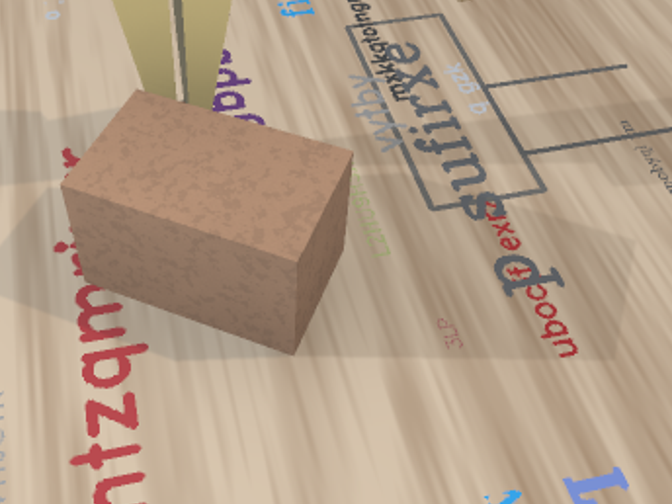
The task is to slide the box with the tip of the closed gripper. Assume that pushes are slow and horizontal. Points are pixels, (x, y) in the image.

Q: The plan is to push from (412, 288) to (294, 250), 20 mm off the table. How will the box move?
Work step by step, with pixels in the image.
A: In the image, it goes mostly left.
The center of mass is at (213, 219). Projected to the push's height, it's at (213, 225).
The push's line passes through the center of mass.
Pushing left, through the center of mass, slides it with almost no turn.
Answer: It slides along with almost no turn.
